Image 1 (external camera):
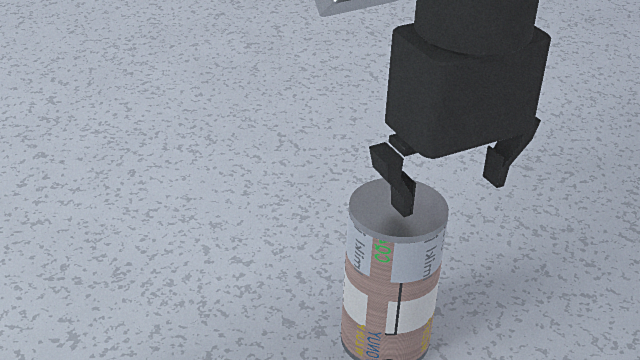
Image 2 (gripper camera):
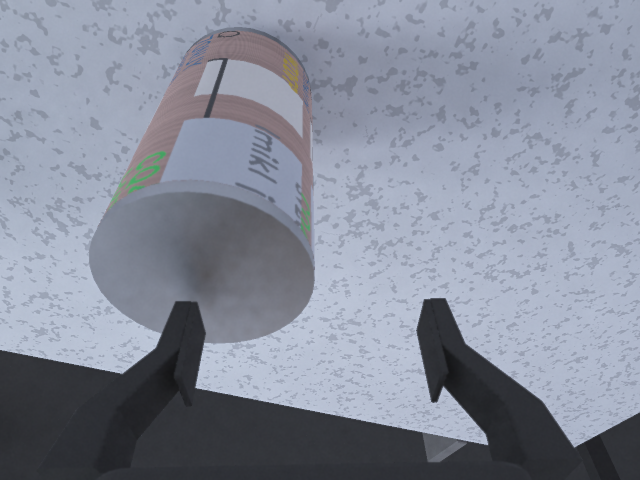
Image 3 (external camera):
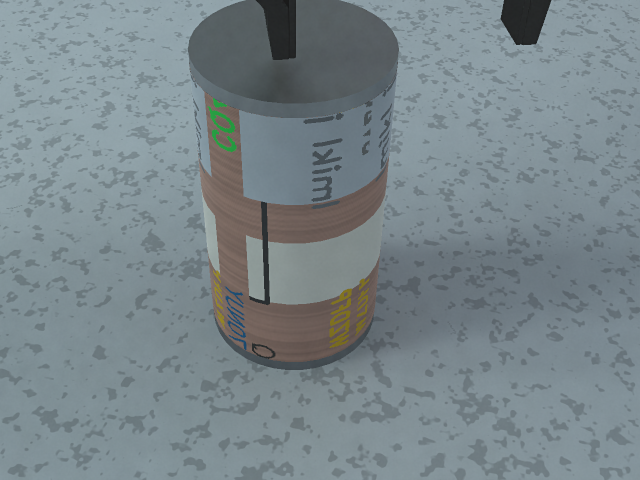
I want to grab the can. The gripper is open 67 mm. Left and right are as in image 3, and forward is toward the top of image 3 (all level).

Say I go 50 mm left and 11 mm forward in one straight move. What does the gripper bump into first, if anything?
Nothing
